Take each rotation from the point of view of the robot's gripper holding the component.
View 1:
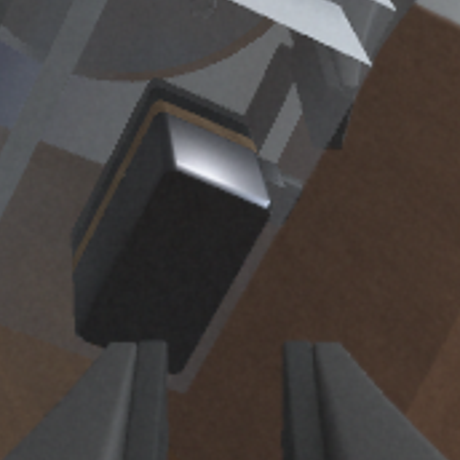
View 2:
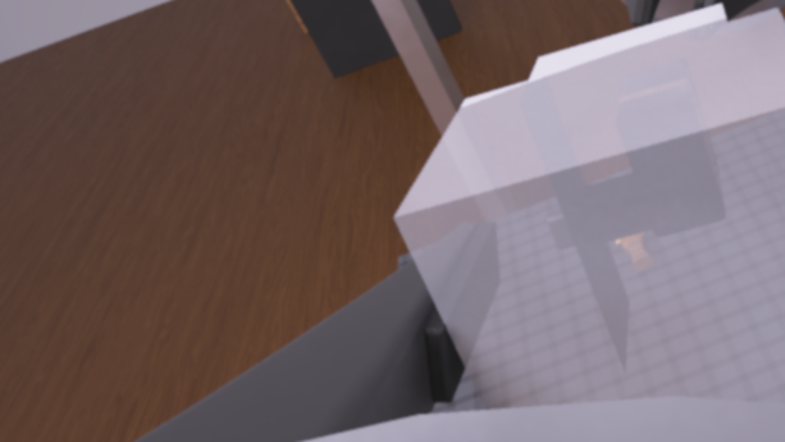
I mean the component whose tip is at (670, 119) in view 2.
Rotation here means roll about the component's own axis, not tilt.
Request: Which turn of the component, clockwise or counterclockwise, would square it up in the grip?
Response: clockwise
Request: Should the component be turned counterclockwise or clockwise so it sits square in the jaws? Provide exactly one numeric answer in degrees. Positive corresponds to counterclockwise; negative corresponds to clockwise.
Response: -16
